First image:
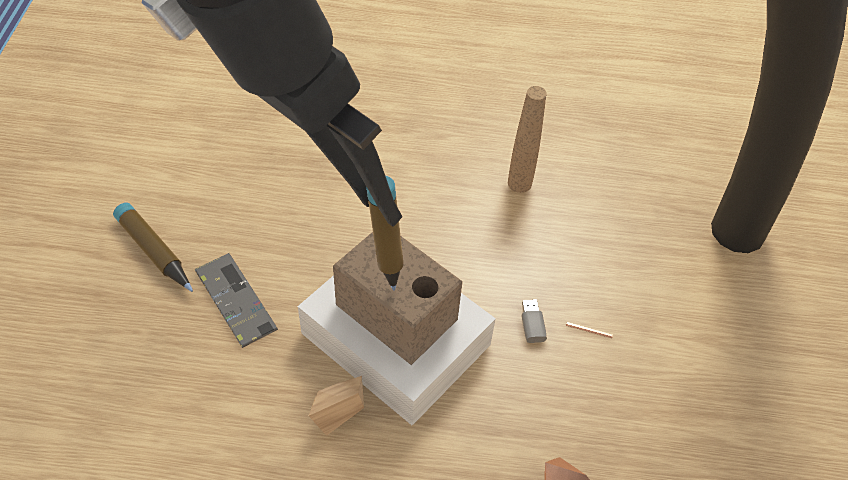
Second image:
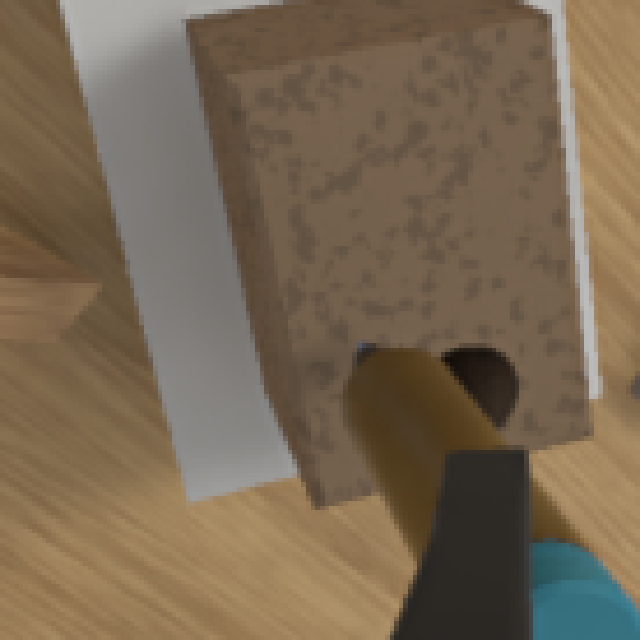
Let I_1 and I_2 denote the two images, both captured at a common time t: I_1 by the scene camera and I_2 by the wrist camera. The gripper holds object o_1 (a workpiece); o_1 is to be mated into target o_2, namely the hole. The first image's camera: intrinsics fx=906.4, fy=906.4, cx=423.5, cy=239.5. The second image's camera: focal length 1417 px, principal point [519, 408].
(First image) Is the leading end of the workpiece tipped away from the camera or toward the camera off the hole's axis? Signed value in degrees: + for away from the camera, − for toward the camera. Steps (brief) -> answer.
Leading end at [393, 289]
50 mm back along its center line: [388, 245]
If it were straight, that would be at [394, 247]
The difference has a component of 2.4 px away from the camera
At about 1.23 px/mm, that's 2.4 / 1.23 = 2.0 mm
Its tail end leans asin(2.0 / 50) = 2° that way, so its leading end points toward the camera
So: -2

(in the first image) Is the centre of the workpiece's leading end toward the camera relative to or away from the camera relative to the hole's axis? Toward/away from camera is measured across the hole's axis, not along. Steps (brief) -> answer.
The first image: leading end at [393, 289], hole at [425, 287]
The second image: leading end at [362, 346], hole at [468, 394]
Let g be the gap along the axis, d the offset away from the first image's camera, and s the offset to the right in the first image
s ≈ -21.9 mm
In the first image it looks -3.2 mm out along the axis: 0.55 g + 0.83 d + 0.03 s = -3.2
In the second image it looks -9.5 mm across the axis (right is positive): 0.97 d + 0.26 s = -9.5
Solving: g = 1.3 mm, d = -3.9 mm
So: toward

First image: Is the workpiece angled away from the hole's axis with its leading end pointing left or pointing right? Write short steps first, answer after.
Leading end at [393, 289]
50 mm back along its center line: [388, 245]
If it were straight, that would be at [394, 247]
The difference has a component of 6.5 px left
At about 1.52 px/mm, that's 6.5 / 1.52 = 4.3 mm
Its tail end leans asin(4.3 / 50) = 5° that way, so its leading end points right
So: right
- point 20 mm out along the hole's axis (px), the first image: [426, 270]
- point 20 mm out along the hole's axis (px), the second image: [504, 442]
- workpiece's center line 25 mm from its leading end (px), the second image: [393, 393]
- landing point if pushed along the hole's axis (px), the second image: [360, 343]
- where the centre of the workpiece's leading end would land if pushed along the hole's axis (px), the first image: [393, 290]
